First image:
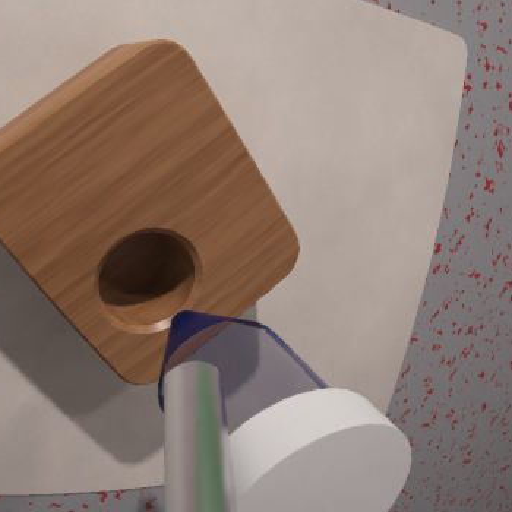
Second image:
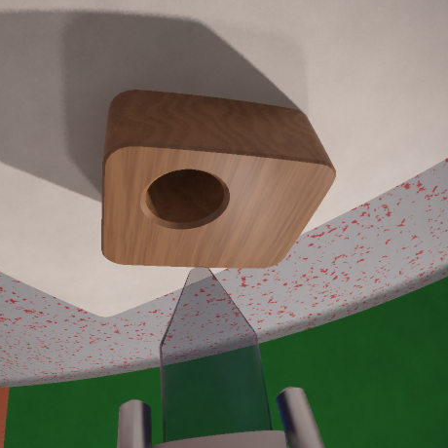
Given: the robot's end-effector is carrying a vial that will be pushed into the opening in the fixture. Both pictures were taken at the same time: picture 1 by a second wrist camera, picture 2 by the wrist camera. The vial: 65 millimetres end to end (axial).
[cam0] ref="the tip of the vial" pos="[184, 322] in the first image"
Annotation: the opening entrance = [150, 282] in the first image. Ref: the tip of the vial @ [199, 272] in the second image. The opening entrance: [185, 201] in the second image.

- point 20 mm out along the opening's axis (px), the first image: [173, 309]
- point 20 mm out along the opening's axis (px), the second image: [190, 244]
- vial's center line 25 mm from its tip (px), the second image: [208, 341]
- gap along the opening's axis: 31.4 mm
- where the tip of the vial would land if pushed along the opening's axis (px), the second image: [191, 201]
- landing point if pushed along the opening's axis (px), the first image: [145, 277]
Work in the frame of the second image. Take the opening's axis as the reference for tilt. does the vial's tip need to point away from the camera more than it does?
no
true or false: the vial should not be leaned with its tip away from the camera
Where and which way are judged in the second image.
true
